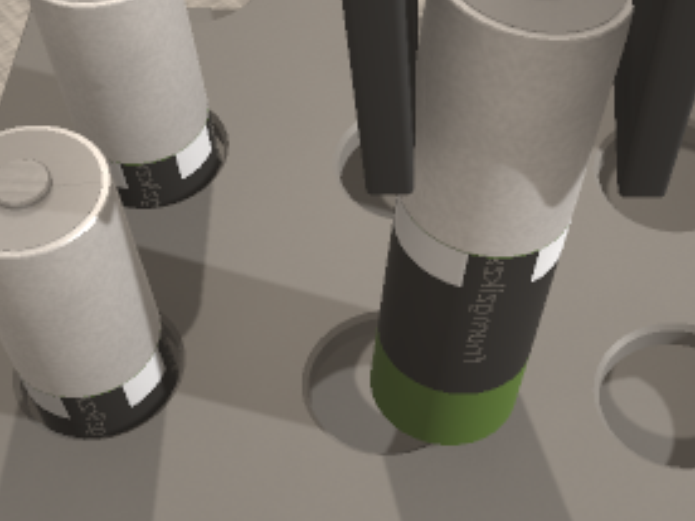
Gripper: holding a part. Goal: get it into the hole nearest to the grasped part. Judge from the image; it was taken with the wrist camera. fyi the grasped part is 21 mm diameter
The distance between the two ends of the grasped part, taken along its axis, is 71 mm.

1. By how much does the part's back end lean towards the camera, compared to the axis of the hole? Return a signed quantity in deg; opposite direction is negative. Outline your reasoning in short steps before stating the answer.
Bottom at [443, 385]
50 mm back along its center line: [502, 121]
If it were straight, that would be at [438, 142]
The difference has a component of 21.9 px farther from the camera
At about 6.71 px/mm, that's 21.9 / 6.71 = 3.3 mm
Its back end leans asin(3.3 / 50) = 4° that way, so its bottom points closer to the camera
Final answer: -4
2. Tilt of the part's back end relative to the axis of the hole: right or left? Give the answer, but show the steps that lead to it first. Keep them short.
Bottom at [443, 385]
50 mm back along its center line: [502, 121]
If it were straight, that would be at [438, 142]
The difference has a component of 65.8 px right
At about 9.03 px/mm, that's 65.8 / 9.03 = 7.3 mm
Its back end leans asin(7.3 / 50) = 8° that way, so its bottom points left
Final answer: right
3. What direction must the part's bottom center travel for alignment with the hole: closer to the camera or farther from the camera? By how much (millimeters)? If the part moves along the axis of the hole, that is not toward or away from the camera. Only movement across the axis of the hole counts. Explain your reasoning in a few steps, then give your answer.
Bottom at [443, 385], hole at [387, 380]
Gap along the axis ≈ 1.7 mm
Pushed straight in, it lands at [443, 391]
Its miss has a component of 14.4 px closer to the camera
Scale that way ≈ 5.88 px/mm
Offset = 14.4 / 5.88 = 2.4 mm
Final answer: farther, 2.4 mm
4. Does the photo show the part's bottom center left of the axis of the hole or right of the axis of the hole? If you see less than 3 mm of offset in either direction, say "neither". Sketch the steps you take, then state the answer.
Bottom at [443, 385], hole at [387, 380]
Gap along the axis ≈ 1.7 mm
Pushed straight in, it lands at [443, 391]
Its miss has a component of 54.9 px right
Scale that way ≈ 6.95 px/mm
Offset = 54.9 / 6.95 = 7.9 mm
Final answer: right
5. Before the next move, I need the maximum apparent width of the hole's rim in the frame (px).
161 px
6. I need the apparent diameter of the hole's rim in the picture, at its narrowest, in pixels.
135 px
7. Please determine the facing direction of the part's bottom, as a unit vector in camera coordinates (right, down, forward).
[-0.14, 0.59, 0.79]
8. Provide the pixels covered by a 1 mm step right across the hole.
6.9
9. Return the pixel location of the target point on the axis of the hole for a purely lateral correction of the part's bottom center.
[387, 373]
